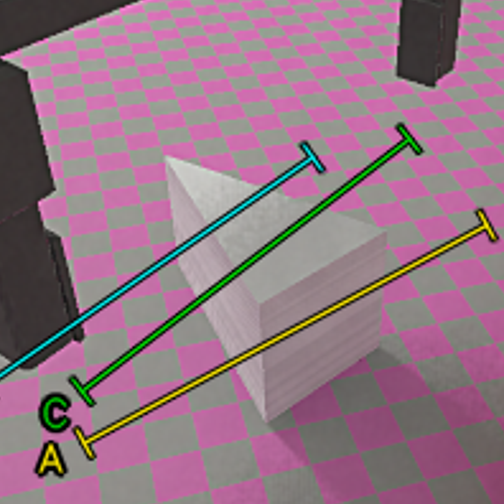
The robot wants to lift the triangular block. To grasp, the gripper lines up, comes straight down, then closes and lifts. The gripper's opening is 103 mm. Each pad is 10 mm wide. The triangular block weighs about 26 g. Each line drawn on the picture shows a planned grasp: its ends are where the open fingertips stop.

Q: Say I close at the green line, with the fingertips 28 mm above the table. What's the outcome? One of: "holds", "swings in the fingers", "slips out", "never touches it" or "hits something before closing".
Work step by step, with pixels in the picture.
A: Open fingertips: (82, 391) and (409, 139)
Way in: clear.
The fingers overlap it by 4 mm from their tips.
Width at the pads: 25 mm
Once gripped, the pads press on it about 15° from head-on.
Weight: about 26 g
Center of mass: (268, 284), 2 mm horizontally from the middle of where it's gripped
The pads can hold that.
Answer: holds
